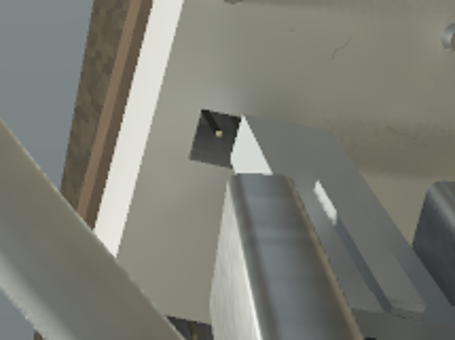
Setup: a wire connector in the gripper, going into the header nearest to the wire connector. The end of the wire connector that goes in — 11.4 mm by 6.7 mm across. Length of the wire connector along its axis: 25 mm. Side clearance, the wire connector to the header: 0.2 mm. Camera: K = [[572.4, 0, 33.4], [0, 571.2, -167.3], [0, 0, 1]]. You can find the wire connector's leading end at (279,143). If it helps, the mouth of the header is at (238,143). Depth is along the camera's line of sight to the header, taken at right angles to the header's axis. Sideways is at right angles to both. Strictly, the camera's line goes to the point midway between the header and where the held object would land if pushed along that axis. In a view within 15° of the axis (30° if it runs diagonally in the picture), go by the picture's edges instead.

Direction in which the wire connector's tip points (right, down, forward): [0.03, -0.19, 0.98]
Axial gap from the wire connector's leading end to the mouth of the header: 1.0 mm
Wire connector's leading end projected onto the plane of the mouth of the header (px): (275,138)
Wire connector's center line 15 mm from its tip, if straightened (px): (346,231)

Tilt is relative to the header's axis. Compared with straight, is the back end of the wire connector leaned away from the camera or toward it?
Away from the camera

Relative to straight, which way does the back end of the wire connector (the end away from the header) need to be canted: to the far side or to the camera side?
Camera side

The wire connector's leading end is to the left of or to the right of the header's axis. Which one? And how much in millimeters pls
4.4 mm right

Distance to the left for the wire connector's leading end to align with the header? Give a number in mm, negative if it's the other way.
+4.4

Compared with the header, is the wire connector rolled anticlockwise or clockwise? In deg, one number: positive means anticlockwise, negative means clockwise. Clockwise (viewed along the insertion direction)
+3

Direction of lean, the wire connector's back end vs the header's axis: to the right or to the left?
Left

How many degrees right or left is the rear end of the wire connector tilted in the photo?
7° left.
